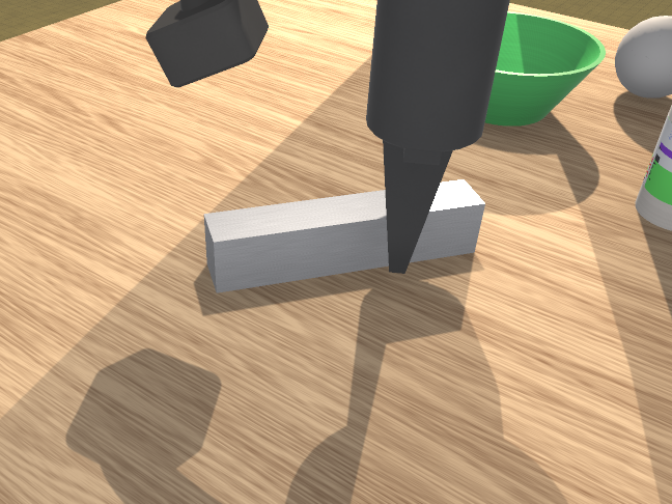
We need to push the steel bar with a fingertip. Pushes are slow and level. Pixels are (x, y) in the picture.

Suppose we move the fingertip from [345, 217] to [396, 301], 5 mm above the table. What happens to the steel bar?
It slides, and turns clockwise by about 45° (seen from above).

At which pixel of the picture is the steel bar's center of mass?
[344, 234]

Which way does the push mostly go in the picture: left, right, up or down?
down
